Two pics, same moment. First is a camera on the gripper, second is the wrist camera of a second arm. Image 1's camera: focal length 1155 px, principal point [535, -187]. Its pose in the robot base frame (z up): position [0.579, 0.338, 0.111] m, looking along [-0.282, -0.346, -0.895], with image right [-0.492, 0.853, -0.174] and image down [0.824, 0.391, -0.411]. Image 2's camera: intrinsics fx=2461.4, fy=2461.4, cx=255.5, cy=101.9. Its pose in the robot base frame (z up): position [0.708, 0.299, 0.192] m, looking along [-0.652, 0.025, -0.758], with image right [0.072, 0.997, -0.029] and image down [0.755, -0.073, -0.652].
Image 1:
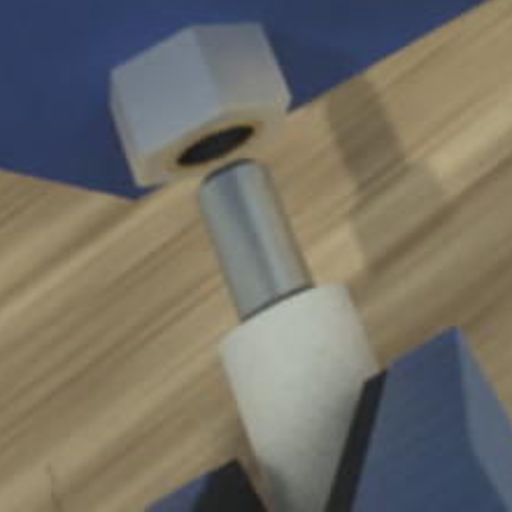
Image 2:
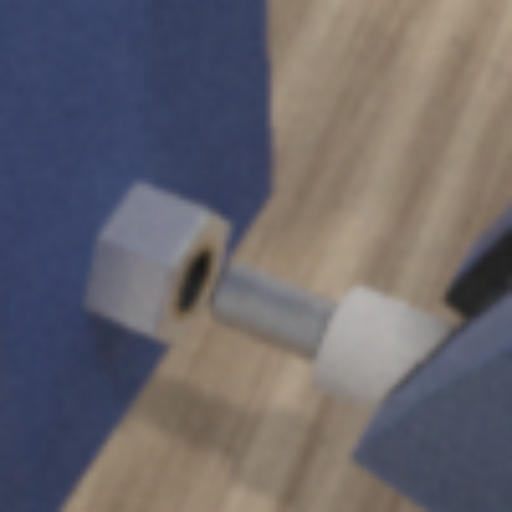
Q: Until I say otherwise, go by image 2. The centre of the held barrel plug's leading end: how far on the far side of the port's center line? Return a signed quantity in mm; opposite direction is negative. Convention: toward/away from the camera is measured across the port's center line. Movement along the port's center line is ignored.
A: 0.1

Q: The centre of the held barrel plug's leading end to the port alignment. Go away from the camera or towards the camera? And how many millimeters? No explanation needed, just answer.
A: Towards, 0.1 mm

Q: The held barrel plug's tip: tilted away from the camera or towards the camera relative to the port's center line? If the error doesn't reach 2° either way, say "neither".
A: neither

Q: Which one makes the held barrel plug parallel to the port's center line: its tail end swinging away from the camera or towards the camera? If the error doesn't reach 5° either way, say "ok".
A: ok
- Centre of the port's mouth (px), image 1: [215, 145]
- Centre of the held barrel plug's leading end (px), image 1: [228, 171]
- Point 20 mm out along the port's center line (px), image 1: [318, 416]
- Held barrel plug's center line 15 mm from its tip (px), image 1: [304, 373]
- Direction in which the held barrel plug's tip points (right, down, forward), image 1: [-0.46, -0.77, 0.44]
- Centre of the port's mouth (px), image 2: [194, 280]
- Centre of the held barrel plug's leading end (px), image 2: [219, 288]
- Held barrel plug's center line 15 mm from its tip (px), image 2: [383, 356]
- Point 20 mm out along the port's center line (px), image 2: [414, 371]
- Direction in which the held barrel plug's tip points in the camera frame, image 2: [-0.88, -0.34, 0.33]
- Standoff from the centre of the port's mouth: 2.2 mm
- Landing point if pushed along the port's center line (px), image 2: [195, 278]
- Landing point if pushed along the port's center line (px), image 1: [217, 144]
